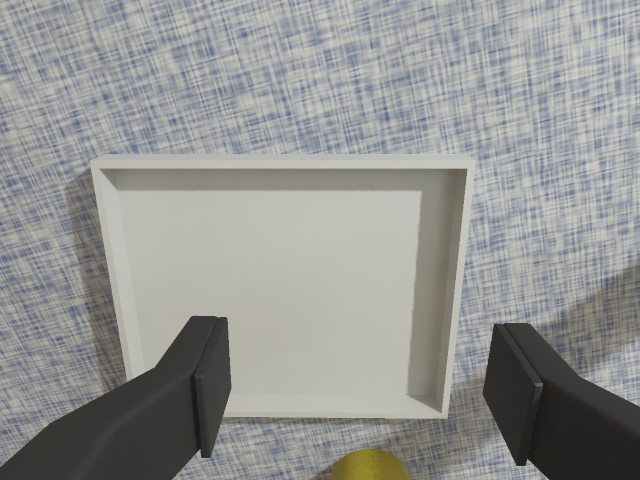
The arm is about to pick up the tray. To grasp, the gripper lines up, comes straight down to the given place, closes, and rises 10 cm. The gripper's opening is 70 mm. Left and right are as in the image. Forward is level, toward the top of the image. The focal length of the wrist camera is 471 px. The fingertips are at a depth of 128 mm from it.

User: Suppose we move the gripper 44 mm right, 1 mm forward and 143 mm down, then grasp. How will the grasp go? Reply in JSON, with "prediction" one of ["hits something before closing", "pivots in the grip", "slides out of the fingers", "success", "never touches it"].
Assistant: {"prediction": "success"}

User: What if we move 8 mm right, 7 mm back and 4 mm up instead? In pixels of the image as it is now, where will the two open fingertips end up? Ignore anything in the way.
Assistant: (257, 386) and (518, 392)

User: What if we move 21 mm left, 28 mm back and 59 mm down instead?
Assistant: (211, 329) and (382, 333)
